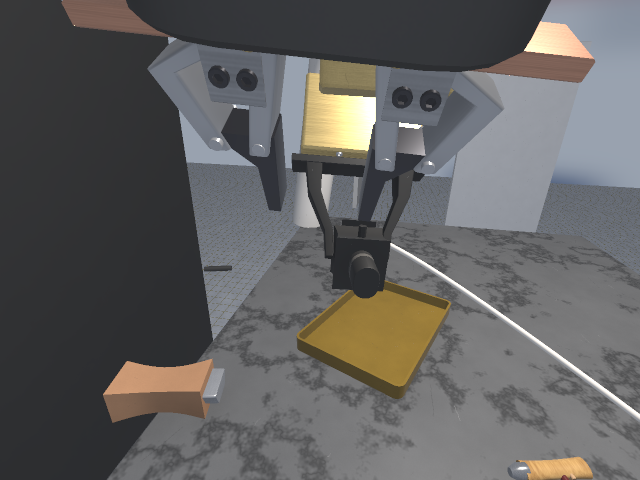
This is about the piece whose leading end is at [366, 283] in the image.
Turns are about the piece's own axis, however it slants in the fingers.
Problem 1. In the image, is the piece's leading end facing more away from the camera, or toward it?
Toward
